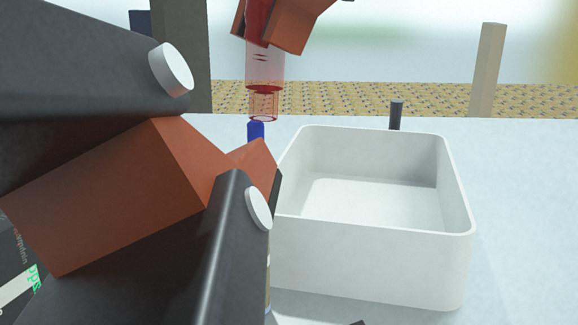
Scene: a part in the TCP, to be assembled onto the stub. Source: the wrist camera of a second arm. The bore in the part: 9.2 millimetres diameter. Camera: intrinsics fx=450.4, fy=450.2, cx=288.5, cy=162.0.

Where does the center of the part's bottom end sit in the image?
[263, 118]
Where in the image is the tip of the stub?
[255, 120]
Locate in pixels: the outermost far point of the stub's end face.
[255, 119]
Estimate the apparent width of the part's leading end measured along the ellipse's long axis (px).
29 px
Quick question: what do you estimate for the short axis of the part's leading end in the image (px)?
7 px
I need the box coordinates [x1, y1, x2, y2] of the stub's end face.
[249, 119, 261, 122]
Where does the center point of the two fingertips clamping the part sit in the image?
[263, 44]
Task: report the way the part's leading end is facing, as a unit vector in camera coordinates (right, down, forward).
[-0.06, 0.94, 0.33]
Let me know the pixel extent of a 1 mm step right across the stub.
2.1
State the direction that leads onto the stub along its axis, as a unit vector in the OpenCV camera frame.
[-0.01, 0.93, 0.37]
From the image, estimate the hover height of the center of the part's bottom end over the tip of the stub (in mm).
4.1 mm
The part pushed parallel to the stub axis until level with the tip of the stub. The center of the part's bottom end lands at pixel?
[263, 127]
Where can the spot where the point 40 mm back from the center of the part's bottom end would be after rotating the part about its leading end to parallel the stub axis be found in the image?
[262, 28]
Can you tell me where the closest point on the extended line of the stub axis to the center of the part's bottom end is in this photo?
[255, 112]
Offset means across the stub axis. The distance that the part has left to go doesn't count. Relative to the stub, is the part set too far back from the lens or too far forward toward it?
Too far forward toward the lens, 10.1 mm.
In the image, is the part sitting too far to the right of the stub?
Yes
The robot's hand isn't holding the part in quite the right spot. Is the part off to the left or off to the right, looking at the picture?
It's off to the right.
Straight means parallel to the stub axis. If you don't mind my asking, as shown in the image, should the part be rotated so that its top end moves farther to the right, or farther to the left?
Its top end should move 3° farther to the left.
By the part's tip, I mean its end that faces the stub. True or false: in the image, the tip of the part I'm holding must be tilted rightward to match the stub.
True
